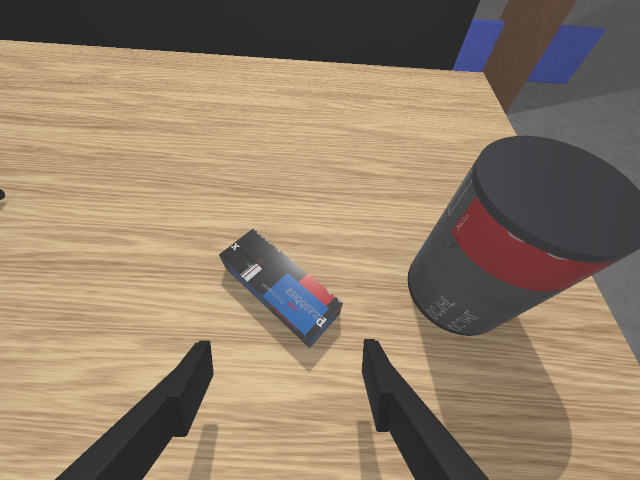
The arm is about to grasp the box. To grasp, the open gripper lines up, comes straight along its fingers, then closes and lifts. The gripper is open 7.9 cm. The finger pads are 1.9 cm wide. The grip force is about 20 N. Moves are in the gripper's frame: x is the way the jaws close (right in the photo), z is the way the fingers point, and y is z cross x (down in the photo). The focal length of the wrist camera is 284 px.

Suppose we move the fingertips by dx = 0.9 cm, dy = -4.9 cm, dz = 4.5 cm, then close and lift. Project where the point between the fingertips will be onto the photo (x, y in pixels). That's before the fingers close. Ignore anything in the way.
(306, 243)

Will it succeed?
No.

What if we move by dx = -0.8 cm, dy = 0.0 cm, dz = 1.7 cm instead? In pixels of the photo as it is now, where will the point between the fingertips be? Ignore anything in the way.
(276, 337)

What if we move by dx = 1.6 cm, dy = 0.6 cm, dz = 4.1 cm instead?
(316, 322)

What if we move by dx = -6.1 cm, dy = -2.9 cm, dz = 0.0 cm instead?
(162, 307)

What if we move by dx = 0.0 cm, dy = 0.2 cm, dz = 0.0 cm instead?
(288, 359)

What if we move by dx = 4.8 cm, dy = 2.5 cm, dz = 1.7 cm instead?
(368, 371)

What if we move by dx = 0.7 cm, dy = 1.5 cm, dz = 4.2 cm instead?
(302, 334)
